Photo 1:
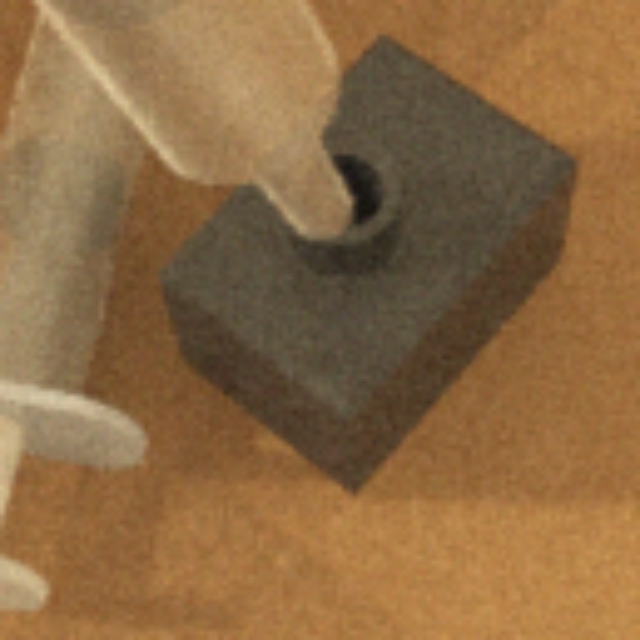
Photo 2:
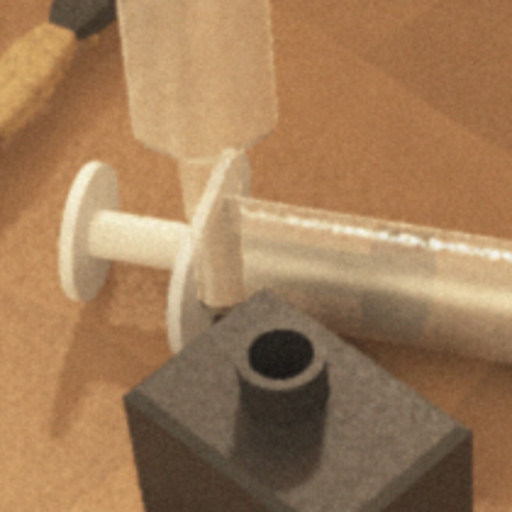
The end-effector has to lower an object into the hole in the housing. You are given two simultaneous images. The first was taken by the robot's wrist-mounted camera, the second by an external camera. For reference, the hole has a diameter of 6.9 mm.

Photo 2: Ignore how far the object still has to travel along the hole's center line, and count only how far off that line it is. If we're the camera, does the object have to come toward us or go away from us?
toward us
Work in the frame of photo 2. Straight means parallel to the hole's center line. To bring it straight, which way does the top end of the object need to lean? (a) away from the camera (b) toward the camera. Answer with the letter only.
b
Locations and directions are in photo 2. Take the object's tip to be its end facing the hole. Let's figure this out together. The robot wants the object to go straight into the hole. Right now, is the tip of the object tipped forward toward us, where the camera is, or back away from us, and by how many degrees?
Forward toward us, 13.9 degrees.
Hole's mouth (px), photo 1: [341, 192]
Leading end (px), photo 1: [322, 210]
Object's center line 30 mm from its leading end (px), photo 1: [190, 20]
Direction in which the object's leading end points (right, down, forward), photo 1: [0.43, 0.39, 0.81]
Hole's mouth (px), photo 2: [280, 354]
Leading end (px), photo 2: [222, 293]
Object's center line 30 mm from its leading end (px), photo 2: [195, 23]
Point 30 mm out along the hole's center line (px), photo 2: [258, 141]
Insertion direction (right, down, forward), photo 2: [0.05, 0.62, 0.78]
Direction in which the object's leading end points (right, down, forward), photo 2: [0.05, 0.79, 0.61]
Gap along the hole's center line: 7.6 mm
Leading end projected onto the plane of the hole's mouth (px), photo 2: [228, 343]
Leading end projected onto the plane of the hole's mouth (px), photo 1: [325, 252]
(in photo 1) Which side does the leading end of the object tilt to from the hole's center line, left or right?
Right
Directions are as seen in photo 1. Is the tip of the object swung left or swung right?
It's swung right.
